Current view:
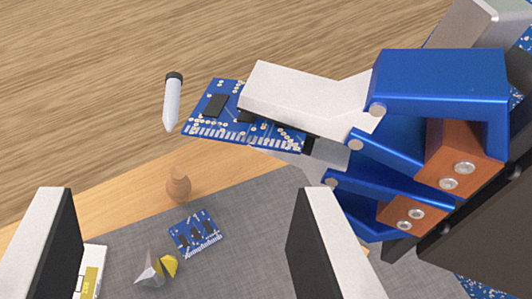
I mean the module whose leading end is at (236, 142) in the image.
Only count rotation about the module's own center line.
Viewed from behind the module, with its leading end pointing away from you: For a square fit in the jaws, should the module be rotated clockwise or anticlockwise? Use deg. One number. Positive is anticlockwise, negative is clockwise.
15
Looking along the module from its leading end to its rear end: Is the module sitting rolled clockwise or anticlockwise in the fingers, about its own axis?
Anticlockwise
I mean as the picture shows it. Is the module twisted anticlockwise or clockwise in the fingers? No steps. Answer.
Anticlockwise
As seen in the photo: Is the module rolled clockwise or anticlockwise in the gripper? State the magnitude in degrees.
15° anticlockwise
